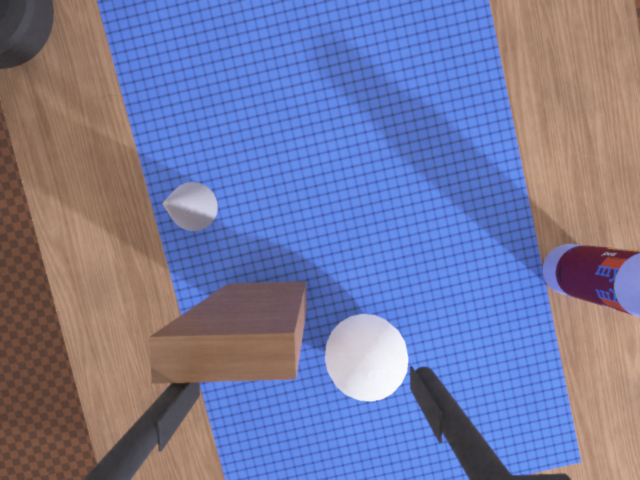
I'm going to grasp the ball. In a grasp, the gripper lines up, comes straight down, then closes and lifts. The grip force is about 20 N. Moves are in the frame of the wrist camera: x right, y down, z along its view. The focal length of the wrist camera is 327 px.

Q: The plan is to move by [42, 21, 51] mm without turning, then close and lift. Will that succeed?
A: No
